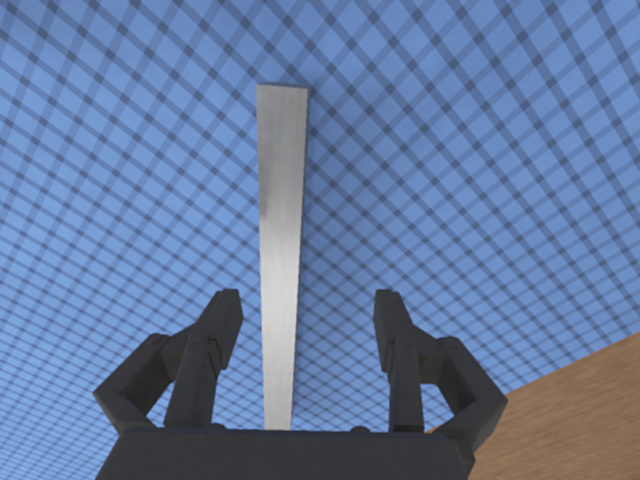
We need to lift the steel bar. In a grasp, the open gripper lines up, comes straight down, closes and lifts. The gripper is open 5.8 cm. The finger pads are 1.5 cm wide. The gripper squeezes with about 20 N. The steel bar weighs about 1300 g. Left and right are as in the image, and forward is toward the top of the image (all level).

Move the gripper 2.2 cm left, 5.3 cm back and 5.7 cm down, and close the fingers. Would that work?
Yes

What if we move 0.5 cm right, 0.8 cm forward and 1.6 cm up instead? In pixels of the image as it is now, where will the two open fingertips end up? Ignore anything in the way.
[240, 316] and [394, 318]
